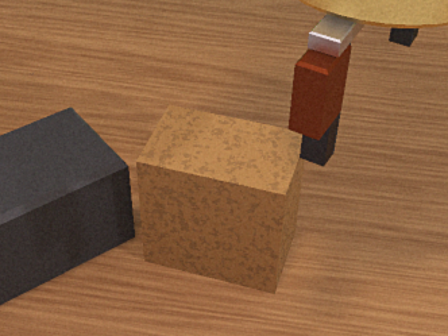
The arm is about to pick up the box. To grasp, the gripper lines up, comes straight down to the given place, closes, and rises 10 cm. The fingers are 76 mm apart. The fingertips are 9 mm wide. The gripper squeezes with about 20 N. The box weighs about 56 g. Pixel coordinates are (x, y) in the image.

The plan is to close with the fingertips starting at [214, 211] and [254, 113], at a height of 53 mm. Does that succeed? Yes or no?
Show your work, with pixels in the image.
Way in: clear.
The fingers overlap it by 17 mm from their tips.
Width at the pads: 44 mm
Once gripped, the pads press on it head-on.
Weight: about 56 g
Center of mass: [222, 200], 3 mm horizontally from the middle of where it's gripped
The pads can hold that.
Answer: Yes
